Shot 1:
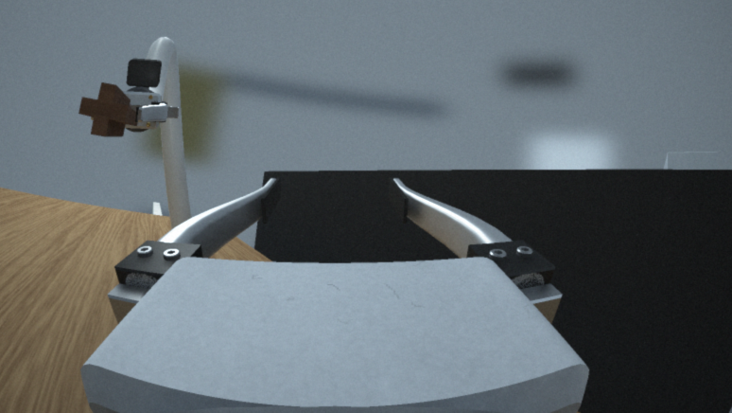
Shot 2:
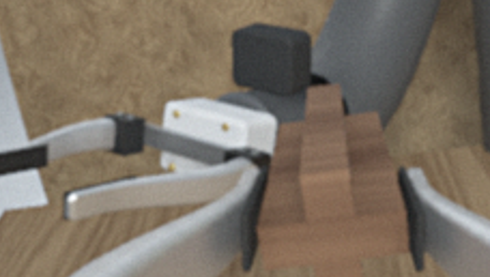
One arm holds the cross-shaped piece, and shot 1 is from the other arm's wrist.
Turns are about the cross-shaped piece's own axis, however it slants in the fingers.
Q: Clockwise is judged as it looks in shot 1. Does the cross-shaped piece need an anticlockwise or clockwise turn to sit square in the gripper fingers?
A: anticlockwise
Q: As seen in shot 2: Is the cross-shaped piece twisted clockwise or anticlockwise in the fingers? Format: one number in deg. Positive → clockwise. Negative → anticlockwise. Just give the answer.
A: -7
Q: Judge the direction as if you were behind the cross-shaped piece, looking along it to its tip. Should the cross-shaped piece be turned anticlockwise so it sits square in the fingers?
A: no
